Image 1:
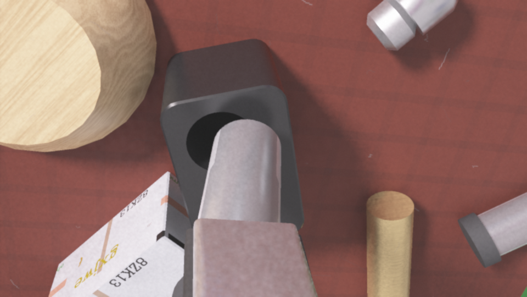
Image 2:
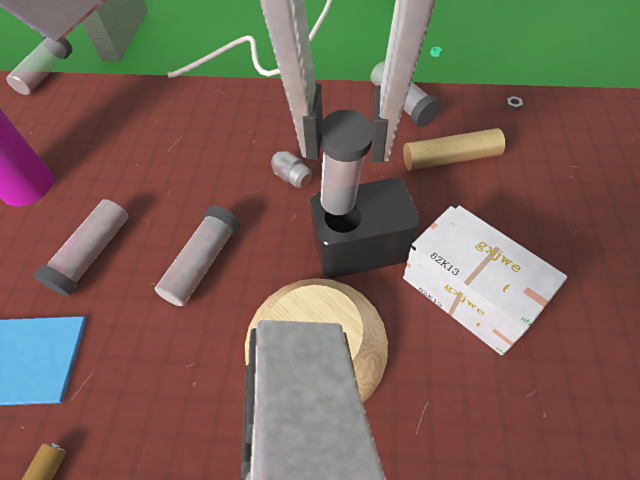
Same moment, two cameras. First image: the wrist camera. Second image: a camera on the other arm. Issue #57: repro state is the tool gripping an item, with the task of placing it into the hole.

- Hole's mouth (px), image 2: [343, 217]
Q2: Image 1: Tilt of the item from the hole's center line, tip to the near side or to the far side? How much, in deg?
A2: 3 degrees to the near side
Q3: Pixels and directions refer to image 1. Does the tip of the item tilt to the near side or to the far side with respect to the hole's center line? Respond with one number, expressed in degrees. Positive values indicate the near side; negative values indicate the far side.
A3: 3
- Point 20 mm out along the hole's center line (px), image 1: [224, 175]
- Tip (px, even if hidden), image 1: [247, 146]
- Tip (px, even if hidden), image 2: [337, 200]
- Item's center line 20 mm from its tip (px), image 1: [243, 183]
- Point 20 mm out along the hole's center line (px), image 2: [343, 198]
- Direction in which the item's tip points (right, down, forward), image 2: [-0.03, 0.43, 0.90]
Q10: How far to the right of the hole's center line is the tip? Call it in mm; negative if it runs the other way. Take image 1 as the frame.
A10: 8.8
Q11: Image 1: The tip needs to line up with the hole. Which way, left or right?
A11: Left
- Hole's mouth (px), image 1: [221, 143]
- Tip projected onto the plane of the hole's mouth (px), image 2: [337, 207]
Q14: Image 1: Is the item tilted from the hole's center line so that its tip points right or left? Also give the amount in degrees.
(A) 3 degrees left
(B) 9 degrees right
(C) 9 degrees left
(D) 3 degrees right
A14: B
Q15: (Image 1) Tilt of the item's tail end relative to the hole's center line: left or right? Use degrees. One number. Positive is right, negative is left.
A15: -9
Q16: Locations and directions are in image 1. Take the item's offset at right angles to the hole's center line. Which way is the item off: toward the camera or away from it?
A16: Toward the camera, 2.0 mm.
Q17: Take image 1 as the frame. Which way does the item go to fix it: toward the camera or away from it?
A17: Away from the camera, 2.0 mm.
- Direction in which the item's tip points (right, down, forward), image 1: [0.04, -0.57, 0.82]
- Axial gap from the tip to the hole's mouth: 7.7 mm
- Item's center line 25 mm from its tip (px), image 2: [340, 180]
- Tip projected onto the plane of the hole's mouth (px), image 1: [245, 135]
